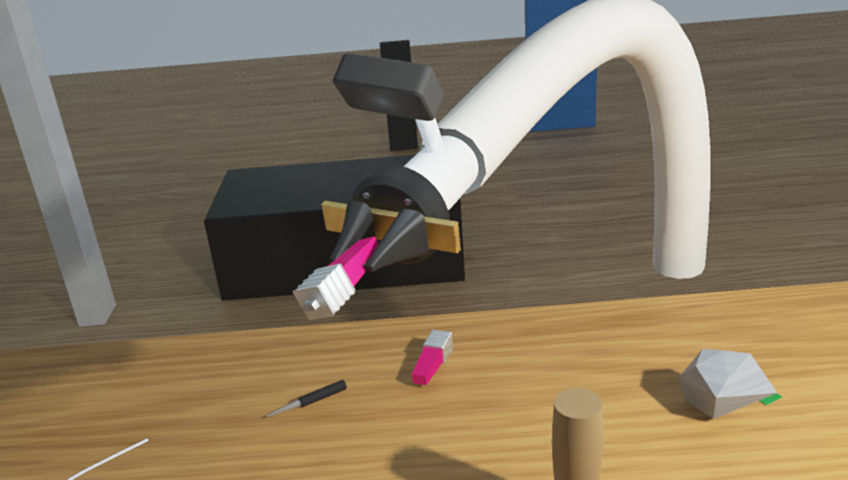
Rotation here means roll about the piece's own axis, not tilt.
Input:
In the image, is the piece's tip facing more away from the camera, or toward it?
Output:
toward
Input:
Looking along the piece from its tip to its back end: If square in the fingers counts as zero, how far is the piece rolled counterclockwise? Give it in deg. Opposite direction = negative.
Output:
22
